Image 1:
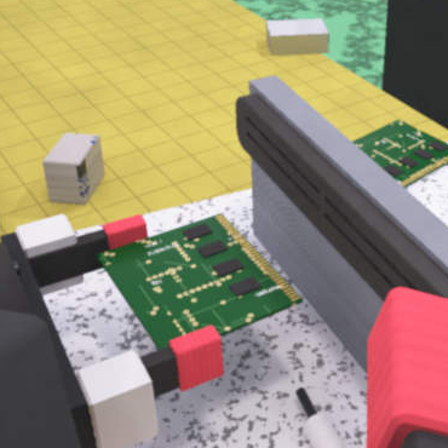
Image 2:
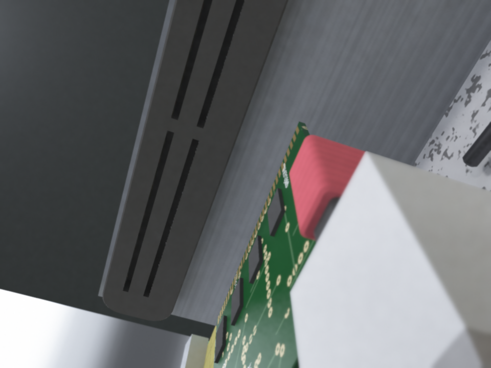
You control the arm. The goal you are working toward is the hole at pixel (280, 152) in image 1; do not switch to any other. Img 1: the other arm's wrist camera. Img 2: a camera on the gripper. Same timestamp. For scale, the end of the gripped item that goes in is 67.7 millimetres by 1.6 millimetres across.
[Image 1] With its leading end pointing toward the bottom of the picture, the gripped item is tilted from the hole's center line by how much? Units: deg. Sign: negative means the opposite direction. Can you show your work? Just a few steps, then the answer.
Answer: Leading end at (259, 254)
50 mm back along its center line: (142, 298)
If it were straight, that would be at (139, 293)
The difference has a component of 5.2 px toward the bottom of the picture
At about 2.64 px/mm, that's 5.2 / 2.64 = 2.0 mm
Its tail end leans asin(2.0 / 50) = 2° that way, so its leading end points toward the top of the picture
Answer: -2

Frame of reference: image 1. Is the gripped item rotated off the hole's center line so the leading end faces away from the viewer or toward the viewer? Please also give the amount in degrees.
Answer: away, 3°

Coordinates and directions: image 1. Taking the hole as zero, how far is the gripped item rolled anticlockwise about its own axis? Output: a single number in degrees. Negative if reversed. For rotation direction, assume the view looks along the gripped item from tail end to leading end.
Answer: 0
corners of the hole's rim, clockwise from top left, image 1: (247, 116), (318, 189), (318, 193), (247, 121)
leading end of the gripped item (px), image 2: (255, 232)
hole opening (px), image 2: (145, 220)
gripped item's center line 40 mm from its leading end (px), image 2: (261, 346)
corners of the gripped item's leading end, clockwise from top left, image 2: (296, 125), (303, 127), (223, 317), (218, 316)
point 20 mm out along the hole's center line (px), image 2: (130, 259)
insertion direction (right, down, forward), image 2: [0.01, -0.50, 0.87]
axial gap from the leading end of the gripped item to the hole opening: 21.0 mm
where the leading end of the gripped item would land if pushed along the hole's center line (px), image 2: (255, 193)
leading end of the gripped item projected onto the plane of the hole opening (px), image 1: (304, 239)
